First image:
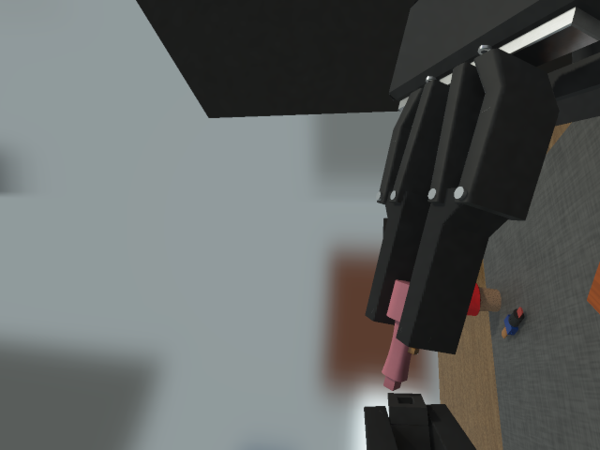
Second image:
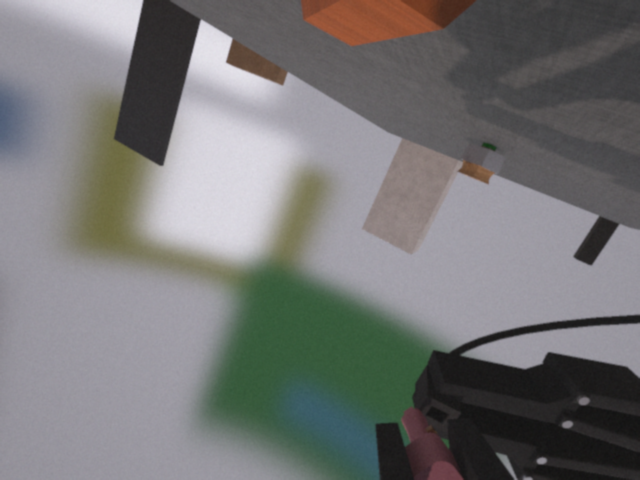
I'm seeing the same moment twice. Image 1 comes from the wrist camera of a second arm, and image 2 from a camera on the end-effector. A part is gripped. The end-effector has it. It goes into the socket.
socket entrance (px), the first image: (405, 399)
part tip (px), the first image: (391, 387)
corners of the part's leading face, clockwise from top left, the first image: (383, 385), (390, 382), (400, 388), (392, 391)
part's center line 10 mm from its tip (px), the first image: (397, 365)
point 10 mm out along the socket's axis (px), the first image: (403, 374)
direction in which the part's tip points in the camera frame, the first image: [-0.25, 0.97, 0.00]
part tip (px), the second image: (412, 414)
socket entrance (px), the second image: (437, 414)
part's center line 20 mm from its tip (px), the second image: (421, 440)
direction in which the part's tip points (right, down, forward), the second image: [0.04, -0.06, 1.00]
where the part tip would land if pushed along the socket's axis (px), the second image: (412, 411)
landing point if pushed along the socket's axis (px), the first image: (391, 391)

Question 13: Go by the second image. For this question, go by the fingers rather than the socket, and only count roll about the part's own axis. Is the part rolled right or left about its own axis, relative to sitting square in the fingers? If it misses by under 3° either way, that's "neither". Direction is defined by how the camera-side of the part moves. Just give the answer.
left

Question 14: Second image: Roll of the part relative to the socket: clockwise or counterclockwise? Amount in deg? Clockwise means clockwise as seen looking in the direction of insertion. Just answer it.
30° clockwise

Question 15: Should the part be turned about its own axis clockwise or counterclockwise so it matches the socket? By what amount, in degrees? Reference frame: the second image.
30° counterclockwise

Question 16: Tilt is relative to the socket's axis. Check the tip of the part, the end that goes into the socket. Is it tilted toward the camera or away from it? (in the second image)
Away from it

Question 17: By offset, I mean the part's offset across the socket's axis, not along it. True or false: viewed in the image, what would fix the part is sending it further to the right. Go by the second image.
True

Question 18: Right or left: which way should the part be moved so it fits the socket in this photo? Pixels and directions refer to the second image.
right

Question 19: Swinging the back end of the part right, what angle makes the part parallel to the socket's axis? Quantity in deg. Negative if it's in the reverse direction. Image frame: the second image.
-13

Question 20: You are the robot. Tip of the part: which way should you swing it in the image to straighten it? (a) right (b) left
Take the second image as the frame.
a

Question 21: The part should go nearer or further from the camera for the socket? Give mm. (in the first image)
Nearer, 10.1 mm.

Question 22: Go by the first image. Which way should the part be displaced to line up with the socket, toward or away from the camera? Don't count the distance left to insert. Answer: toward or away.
toward

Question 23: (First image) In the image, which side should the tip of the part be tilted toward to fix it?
Right
